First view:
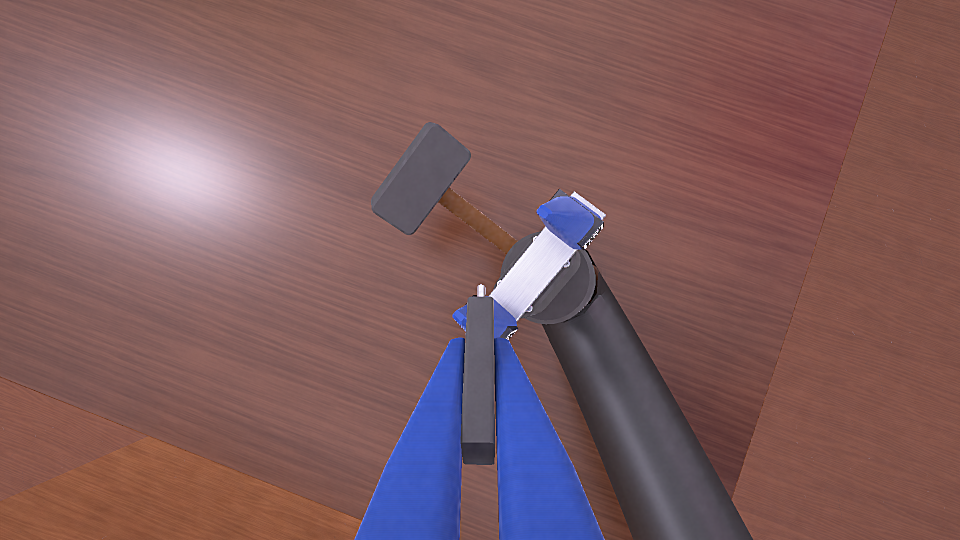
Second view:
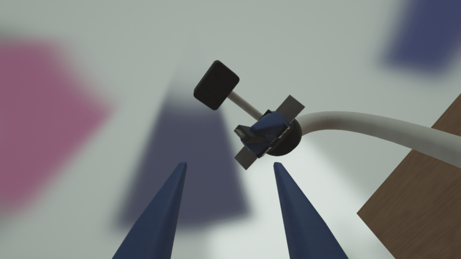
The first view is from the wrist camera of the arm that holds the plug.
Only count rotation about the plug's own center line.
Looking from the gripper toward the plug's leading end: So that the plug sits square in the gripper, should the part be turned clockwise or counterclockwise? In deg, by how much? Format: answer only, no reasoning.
1° clockwise
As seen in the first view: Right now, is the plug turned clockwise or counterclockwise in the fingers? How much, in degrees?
1° counterclockwise
